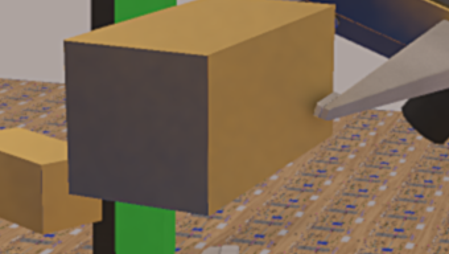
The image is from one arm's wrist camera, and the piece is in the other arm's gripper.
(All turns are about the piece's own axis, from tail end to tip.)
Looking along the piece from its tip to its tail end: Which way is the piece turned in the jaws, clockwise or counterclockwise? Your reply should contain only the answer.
counterclockwise
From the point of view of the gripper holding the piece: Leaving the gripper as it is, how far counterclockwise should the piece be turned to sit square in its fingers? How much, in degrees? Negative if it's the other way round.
+19
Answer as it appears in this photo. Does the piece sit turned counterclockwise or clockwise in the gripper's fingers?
counterclockwise
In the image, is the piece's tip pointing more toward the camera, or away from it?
toward
